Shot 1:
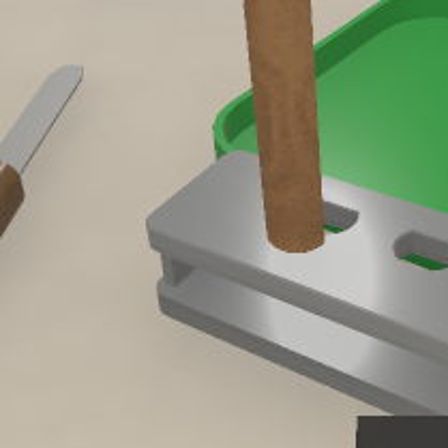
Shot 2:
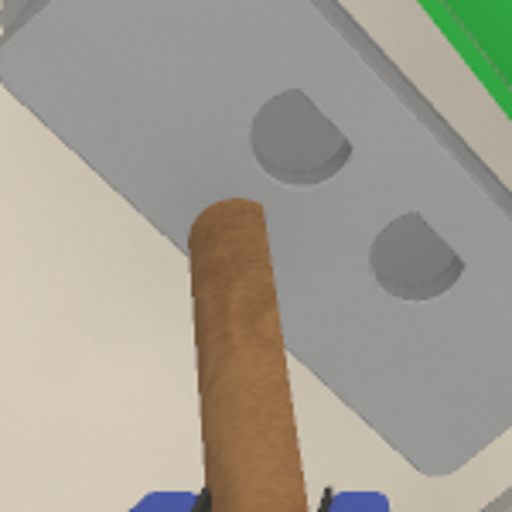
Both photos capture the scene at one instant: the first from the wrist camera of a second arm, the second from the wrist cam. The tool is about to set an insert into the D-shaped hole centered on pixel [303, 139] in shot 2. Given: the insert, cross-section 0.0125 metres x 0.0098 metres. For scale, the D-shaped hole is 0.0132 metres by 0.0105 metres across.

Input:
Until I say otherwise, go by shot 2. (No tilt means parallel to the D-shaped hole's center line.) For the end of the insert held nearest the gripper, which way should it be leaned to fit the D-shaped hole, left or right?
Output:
right
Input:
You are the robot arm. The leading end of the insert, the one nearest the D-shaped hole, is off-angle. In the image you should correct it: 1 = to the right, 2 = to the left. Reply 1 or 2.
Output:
2
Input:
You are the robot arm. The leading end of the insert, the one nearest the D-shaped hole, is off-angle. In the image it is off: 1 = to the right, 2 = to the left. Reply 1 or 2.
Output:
1
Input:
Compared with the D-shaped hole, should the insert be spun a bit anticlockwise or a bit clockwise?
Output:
anticlockwise
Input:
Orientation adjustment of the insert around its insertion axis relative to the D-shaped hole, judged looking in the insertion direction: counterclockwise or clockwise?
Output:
counterclockwise
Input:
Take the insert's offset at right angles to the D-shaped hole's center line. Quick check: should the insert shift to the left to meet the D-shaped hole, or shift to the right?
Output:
It should shift to the right.
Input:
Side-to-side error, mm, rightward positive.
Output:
-11.1 mm
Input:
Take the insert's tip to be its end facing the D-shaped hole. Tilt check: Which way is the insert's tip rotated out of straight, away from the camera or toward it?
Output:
The tip is rotated 2° toward the camera.
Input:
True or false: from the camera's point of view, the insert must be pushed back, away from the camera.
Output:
False
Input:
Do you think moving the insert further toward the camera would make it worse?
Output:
No
